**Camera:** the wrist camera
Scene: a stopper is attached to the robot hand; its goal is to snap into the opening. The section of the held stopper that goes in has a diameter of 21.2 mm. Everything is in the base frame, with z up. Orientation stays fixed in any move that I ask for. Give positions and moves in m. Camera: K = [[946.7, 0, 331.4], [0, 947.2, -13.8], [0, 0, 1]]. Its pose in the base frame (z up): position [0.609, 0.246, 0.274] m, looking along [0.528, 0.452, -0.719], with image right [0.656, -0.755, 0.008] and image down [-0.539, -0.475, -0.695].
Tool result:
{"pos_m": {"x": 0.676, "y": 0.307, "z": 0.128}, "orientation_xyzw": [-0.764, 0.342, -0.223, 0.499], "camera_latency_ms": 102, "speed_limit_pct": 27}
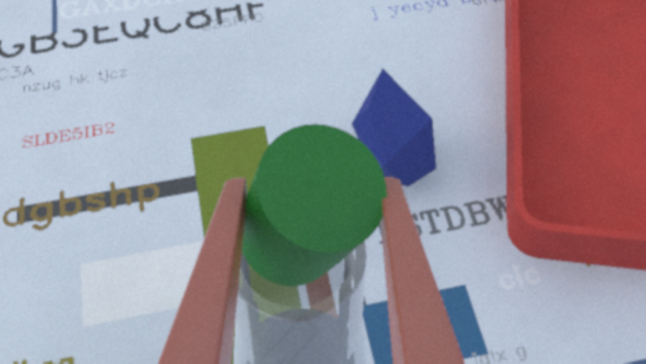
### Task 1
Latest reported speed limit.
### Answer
27%
